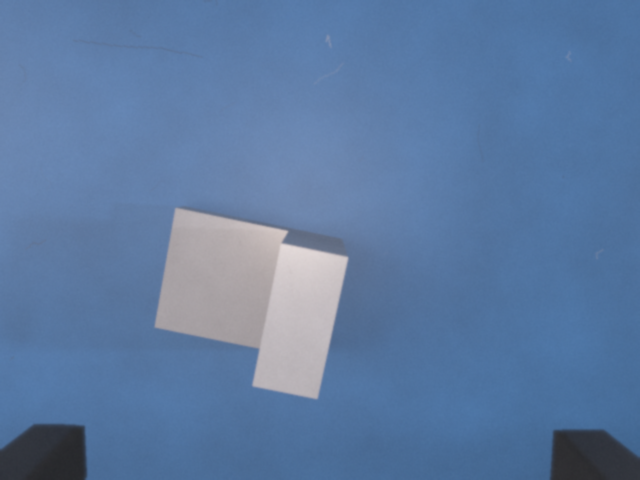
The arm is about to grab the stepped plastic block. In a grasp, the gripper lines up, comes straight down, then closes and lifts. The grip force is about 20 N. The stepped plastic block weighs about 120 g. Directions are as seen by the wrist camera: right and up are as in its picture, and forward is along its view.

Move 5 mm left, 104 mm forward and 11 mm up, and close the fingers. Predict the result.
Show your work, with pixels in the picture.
Open fingertips: (189, 320) and (425, 322)
Their height above the table: 51 mm
Way in: clear.
The fingers overlap it by 8 mm from their tips.
Width at the pads: 27 mm
Once gripped, the pads press on it about 10° from head-on.
Weight: about 120 g
Center of mass: (273, 294), 13 mm horizontally from the middle of where it's gripped
The pads can hold that.
Answer: It's held firmly, and lifts cleanly.

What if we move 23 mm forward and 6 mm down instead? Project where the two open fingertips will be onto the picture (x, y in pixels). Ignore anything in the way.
(127, 437) and (510, 441)

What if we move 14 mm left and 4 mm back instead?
(3, 458) and (485, 463)
